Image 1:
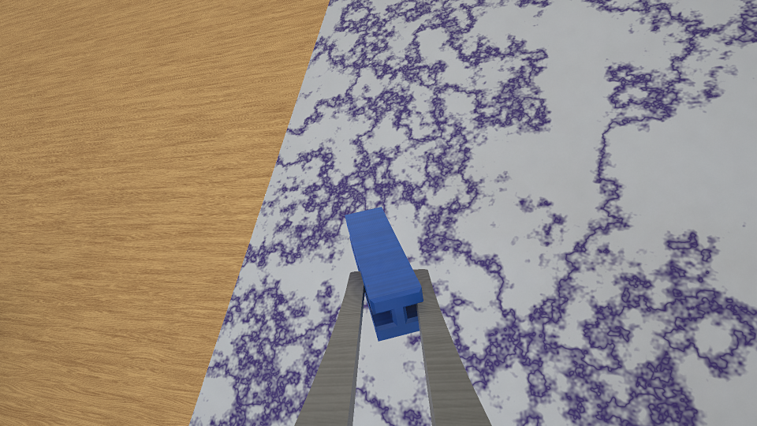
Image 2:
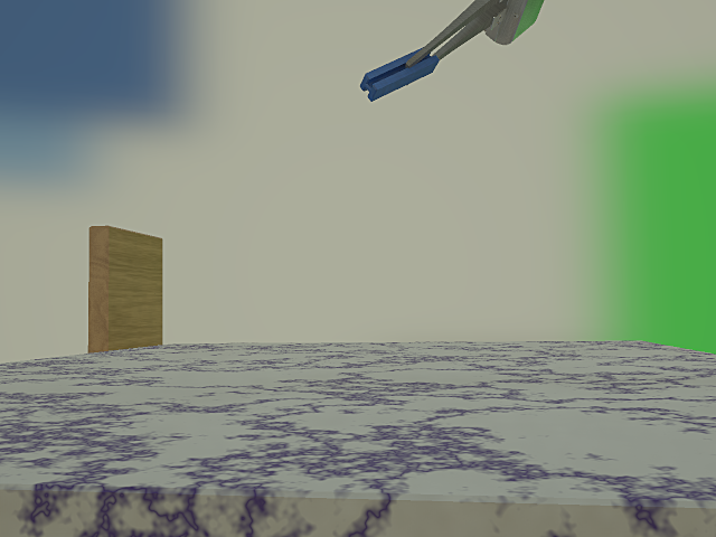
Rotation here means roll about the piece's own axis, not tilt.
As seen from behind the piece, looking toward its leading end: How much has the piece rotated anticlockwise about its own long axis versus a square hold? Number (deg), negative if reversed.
+7
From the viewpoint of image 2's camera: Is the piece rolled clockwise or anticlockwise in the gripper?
Clockwise
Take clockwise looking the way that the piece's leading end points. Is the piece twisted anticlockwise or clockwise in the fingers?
Anticlockwise
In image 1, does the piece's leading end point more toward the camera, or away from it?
Away
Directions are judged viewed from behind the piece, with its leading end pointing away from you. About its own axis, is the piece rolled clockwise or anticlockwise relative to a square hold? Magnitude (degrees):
Anticlockwise, 7 degrees
